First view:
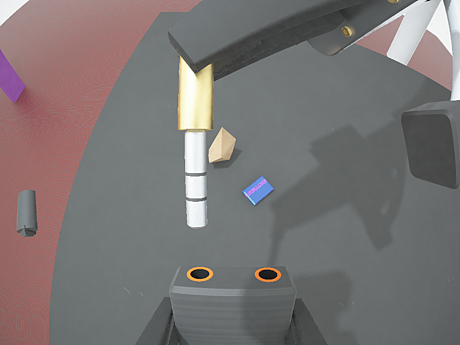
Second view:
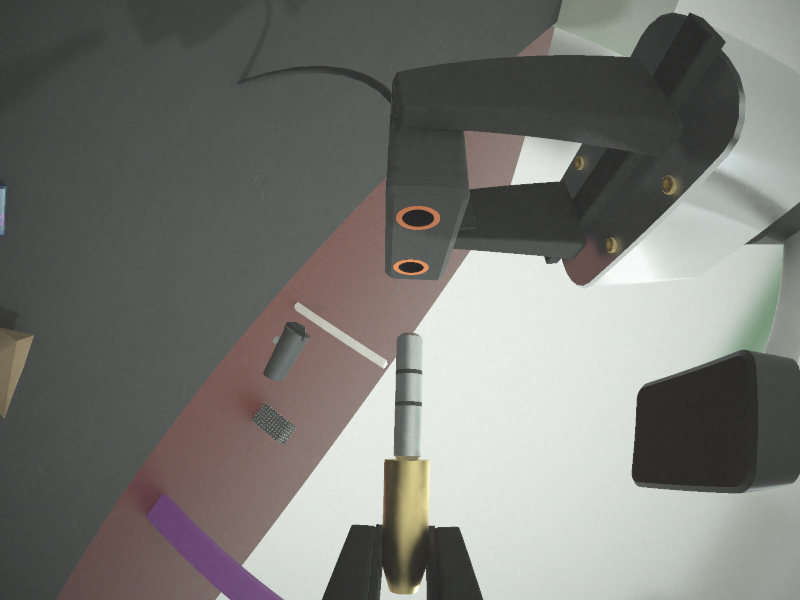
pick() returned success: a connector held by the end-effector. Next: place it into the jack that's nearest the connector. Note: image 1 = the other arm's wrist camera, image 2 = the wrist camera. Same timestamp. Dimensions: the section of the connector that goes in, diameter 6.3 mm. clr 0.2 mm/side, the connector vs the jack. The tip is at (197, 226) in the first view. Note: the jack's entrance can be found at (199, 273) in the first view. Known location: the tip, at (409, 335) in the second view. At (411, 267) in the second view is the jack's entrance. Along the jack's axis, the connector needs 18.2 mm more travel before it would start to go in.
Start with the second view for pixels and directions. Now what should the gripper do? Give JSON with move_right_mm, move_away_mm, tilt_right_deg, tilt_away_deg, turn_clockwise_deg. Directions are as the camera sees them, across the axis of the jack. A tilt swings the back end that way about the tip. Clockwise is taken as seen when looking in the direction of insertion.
{"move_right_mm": 0.0, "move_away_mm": 0.0, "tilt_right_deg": 0, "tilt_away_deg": 0, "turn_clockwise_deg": 0}
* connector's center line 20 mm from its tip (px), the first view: (195, 163)
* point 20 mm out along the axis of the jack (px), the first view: (197, 221)
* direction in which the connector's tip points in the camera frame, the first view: [-0.01, 0.99, 0.14]
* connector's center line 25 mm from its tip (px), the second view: (407, 438)
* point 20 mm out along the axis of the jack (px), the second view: (409, 341)
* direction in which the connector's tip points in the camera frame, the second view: [0.03, -0.93, 0.36]
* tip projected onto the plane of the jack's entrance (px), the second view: (410, 267)
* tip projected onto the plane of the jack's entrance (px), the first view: (199, 273)

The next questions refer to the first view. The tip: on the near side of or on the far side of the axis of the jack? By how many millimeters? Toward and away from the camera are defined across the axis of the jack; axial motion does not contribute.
0.0 mm
